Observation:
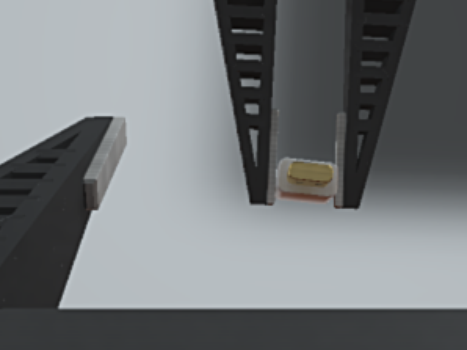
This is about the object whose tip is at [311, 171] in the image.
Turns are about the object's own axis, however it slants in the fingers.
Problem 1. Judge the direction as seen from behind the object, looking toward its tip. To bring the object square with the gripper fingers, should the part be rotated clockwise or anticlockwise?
clockwise
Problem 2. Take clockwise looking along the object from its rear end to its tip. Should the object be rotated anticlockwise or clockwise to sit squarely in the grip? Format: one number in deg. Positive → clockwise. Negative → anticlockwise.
4
